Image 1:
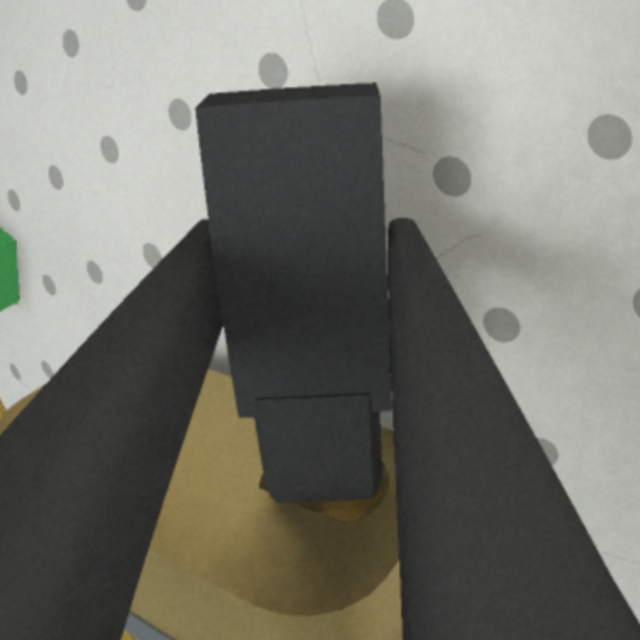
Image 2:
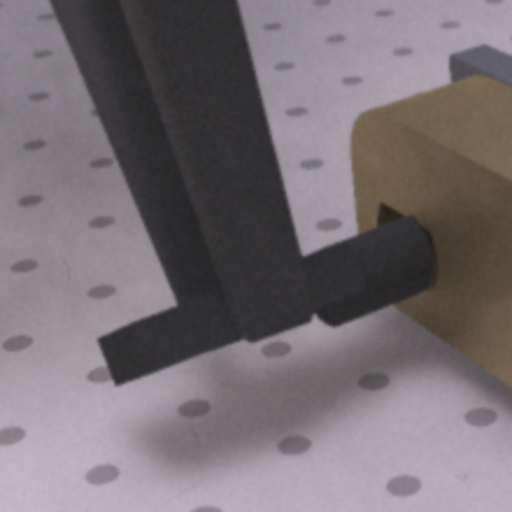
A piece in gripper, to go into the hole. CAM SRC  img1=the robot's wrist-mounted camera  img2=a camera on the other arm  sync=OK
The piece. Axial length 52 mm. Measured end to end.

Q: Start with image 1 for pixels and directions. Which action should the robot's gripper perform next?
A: Roll the piece 32 degrees clockwise, as seen from its tail end. Then push it straight in.

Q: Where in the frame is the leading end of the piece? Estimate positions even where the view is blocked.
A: (323, 479)

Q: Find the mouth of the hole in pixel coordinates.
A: (324, 481)

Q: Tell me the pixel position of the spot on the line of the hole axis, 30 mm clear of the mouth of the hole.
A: (303, 287)

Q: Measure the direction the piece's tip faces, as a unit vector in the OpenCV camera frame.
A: [0.04, 0.92, 0.39]

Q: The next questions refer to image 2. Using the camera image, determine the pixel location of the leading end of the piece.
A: (406, 246)

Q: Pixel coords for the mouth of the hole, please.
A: (407, 245)

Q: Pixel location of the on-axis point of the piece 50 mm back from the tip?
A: (136, 350)

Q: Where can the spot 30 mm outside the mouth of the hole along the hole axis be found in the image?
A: (250, 304)

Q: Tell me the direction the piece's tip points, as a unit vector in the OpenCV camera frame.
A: [0.82, -0.33, 0.47]

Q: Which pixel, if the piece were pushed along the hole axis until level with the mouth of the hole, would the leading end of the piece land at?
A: (407, 246)

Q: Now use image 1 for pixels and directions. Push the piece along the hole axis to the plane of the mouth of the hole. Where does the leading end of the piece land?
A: (324, 480)
